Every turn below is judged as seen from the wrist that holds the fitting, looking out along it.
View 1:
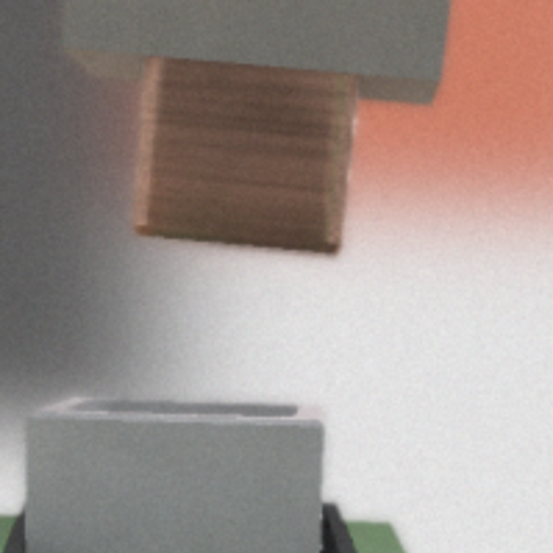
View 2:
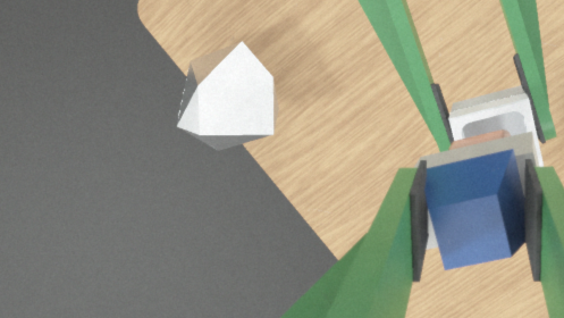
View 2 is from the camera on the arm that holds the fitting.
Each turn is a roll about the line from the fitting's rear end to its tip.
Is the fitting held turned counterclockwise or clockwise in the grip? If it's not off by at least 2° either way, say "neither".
Counterclockwise
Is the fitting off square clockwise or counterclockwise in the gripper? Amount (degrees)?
Counterclockwise, 13.1°
